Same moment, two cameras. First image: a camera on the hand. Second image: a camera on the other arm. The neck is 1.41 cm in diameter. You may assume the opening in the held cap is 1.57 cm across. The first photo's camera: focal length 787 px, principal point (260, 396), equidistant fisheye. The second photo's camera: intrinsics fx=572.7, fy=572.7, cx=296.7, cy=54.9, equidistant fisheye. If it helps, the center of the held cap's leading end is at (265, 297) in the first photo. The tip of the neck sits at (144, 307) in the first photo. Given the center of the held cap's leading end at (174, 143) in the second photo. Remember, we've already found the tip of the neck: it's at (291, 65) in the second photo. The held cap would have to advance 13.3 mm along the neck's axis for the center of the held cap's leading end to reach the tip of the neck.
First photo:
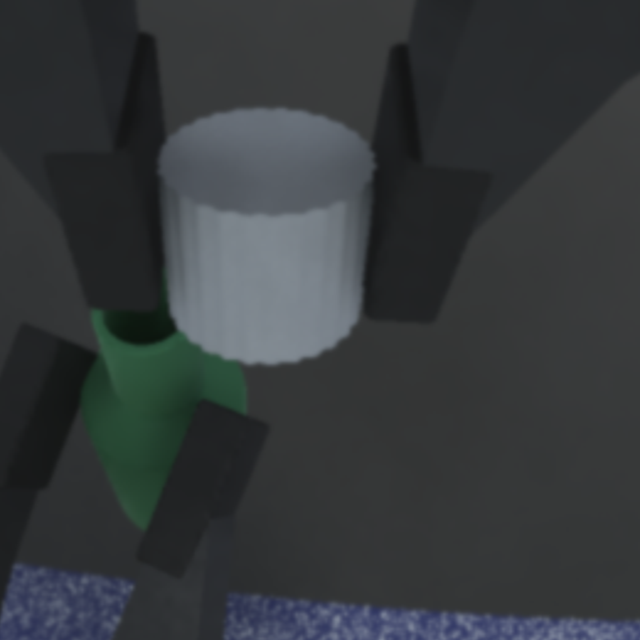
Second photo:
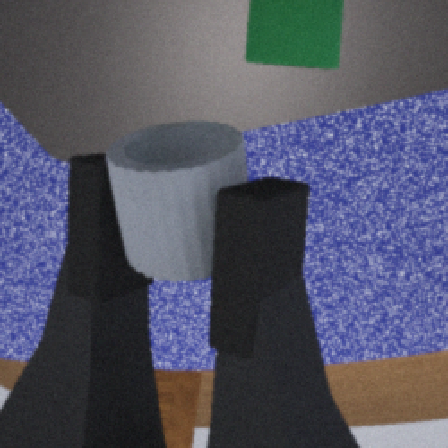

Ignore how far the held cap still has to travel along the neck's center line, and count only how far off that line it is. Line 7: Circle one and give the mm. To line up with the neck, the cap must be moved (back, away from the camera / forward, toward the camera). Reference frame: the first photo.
Back, away from the camera, 8.5 mm
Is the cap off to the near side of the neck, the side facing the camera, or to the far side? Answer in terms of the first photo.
near
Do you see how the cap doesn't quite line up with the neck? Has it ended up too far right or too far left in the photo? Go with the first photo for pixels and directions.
It's ended up too far right.
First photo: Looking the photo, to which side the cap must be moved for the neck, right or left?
Left
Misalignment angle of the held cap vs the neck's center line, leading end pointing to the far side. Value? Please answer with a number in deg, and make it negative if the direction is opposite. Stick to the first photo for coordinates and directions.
-17
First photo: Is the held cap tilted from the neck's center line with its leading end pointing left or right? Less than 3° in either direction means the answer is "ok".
ok
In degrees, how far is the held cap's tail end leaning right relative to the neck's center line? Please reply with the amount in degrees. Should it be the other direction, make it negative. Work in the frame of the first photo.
+1
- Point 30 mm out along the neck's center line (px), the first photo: (114, 148)
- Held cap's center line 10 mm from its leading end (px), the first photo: (265, 223)
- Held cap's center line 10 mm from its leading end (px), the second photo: (183, 202)
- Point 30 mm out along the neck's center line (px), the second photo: (276, 261)
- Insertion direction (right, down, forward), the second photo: [0.08, -1.00, 0.04]
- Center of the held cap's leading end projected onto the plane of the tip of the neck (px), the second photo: (181, 56)
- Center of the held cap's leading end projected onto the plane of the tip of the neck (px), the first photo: (262, 354)
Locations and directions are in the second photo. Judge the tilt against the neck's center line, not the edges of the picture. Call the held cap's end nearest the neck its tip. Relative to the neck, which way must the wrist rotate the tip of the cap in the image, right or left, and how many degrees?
Right, 10 degrees
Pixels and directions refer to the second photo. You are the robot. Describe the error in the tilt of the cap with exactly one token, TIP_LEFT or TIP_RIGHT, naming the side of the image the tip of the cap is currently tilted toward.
TIP_LEFT
